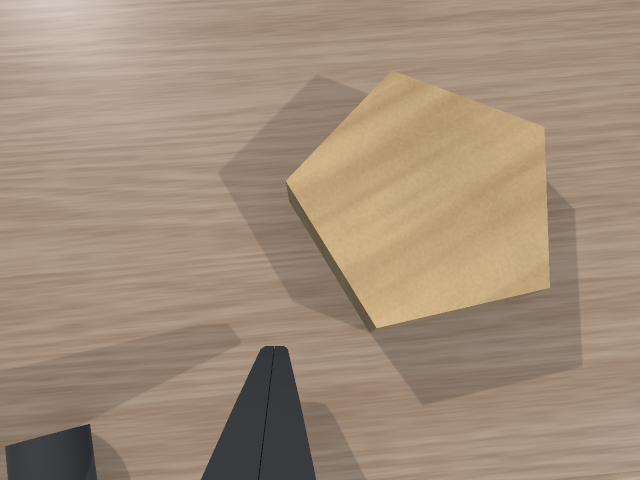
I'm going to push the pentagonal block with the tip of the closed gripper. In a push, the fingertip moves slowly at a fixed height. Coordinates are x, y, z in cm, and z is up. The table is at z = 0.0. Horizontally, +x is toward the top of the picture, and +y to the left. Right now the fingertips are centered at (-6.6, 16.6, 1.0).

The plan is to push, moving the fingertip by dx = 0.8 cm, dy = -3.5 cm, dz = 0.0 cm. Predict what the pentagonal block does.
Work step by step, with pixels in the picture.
The push goes from (275, 352) to (428, 316).
In the picture, it goes mostly right.
The center of mass is at (422, 203). Projected to the push's height, it's at (425, 200).
The push's line passes below the center of mass.
Pushing right, below the center of mass, turns it counterclockwise.
Answer: It slides, and turns counterclockwise by about 20° (seen from above).

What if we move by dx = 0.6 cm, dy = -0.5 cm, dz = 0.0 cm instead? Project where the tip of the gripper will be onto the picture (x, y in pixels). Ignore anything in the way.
(296, 325)

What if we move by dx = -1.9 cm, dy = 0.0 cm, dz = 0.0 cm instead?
(273, 441)
